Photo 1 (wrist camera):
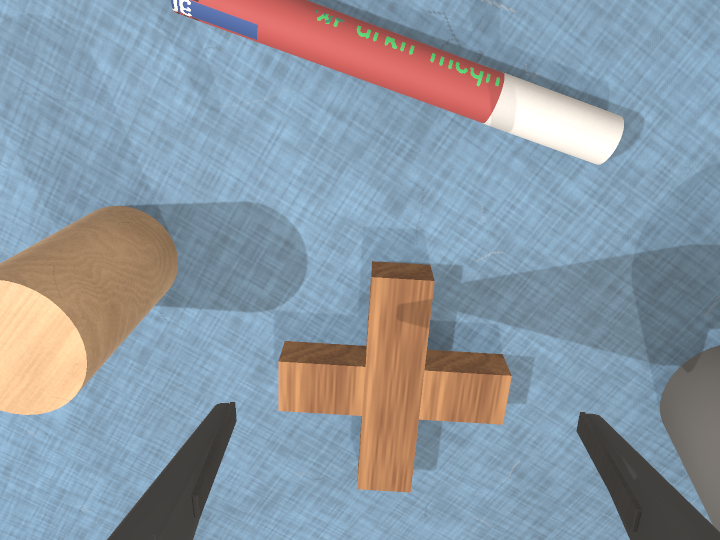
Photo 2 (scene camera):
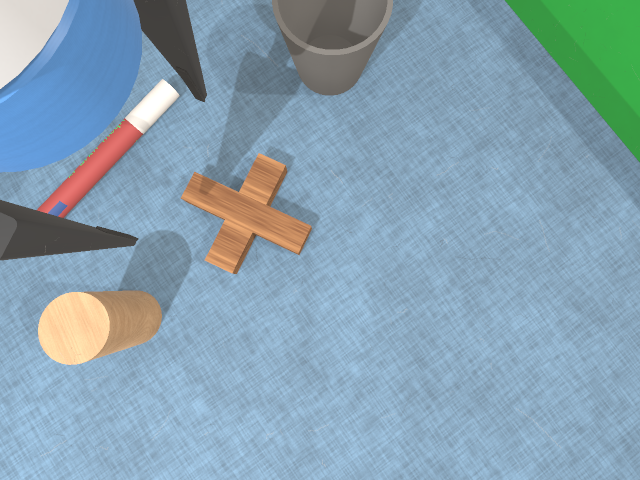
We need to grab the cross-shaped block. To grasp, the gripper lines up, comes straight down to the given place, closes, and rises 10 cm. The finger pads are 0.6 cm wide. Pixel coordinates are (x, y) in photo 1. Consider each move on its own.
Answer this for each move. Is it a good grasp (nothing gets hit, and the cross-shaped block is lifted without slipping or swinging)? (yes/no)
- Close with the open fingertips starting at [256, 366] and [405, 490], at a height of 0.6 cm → no
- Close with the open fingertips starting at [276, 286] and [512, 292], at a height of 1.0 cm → yes
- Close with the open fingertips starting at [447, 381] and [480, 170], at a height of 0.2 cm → no
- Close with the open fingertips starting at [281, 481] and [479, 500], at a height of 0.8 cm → no
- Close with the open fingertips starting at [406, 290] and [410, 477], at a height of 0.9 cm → no
